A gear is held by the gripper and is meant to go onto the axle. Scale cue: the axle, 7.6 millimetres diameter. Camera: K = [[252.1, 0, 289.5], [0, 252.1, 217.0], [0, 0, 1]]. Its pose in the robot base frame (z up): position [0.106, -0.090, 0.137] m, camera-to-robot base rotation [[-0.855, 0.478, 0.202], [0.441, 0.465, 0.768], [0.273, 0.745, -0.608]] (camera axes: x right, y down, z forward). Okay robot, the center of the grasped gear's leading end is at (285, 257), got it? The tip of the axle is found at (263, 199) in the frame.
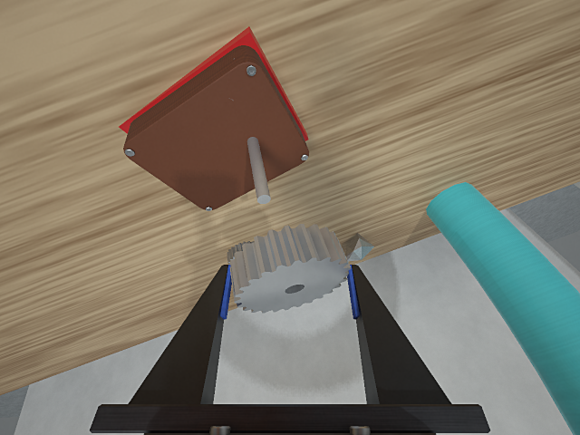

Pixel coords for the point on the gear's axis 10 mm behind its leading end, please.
(291, 278)

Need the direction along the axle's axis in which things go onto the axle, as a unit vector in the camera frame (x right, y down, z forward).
[-0.20, -0.78, 0.59]

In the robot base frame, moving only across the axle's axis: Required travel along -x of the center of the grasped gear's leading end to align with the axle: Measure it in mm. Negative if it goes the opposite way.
-7.3

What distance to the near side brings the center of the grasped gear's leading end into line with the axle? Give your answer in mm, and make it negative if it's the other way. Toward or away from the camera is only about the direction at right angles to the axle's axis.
-7.9

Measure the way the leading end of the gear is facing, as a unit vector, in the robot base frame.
[-0.03, -0.02, -1.00]

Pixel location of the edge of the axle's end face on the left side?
(257, 200)

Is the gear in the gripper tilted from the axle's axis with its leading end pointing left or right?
left

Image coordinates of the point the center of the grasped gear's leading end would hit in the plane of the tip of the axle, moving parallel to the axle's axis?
(270, 188)

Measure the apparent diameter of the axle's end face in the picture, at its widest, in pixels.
14

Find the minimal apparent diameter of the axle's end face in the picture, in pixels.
9

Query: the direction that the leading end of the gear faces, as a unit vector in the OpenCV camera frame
[-0.25, -0.77, 0.59]

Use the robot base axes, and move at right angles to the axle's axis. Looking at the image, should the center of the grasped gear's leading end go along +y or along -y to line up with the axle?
+y

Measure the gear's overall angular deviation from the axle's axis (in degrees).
3
